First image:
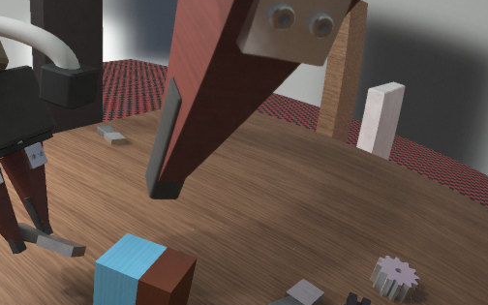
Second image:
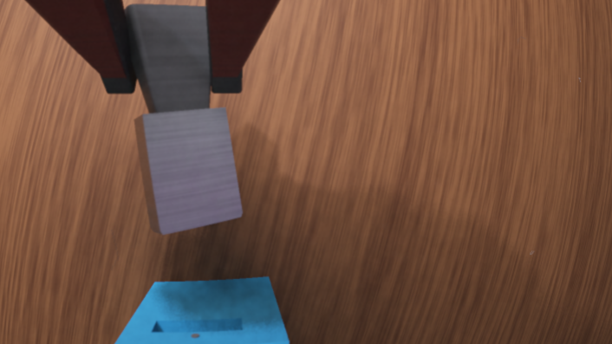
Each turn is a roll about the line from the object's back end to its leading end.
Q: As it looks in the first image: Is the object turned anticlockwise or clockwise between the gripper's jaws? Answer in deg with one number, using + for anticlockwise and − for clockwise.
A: -30
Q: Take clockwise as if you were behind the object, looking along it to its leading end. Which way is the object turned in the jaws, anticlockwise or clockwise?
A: anticlockwise
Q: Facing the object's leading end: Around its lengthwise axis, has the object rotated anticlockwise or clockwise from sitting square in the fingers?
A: clockwise
